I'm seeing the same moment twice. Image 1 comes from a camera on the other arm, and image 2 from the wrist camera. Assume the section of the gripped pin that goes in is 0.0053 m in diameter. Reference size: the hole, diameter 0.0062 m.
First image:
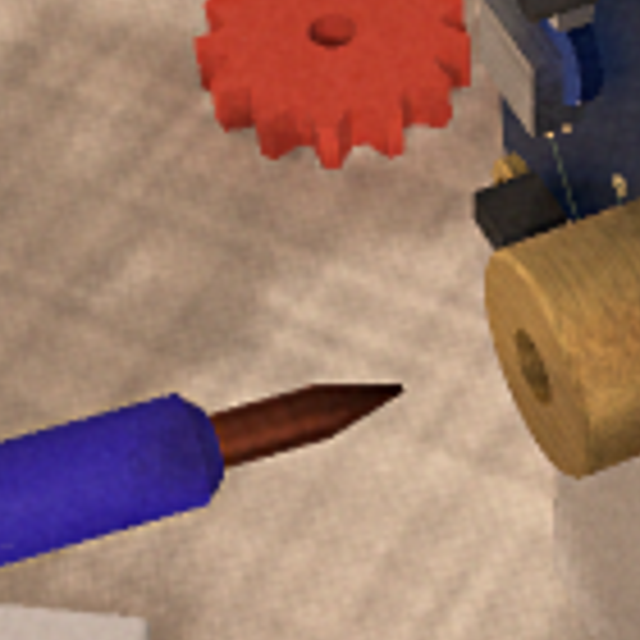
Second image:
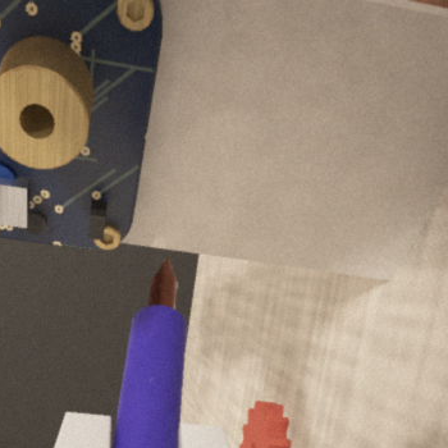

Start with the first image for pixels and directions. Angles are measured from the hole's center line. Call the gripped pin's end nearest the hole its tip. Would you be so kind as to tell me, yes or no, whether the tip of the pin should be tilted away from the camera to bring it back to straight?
No
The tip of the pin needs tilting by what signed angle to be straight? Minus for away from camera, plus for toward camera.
+2.5°
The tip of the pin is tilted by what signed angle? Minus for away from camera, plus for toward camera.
-2.5°
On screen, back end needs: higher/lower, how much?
Lower, 4.5°
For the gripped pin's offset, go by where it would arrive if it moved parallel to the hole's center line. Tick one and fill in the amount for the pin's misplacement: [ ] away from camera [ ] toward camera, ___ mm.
Away from camera, 36.4 mm
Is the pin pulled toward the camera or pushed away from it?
pushed
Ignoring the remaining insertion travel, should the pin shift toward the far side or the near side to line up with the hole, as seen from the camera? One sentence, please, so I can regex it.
It should shift toward the near side.
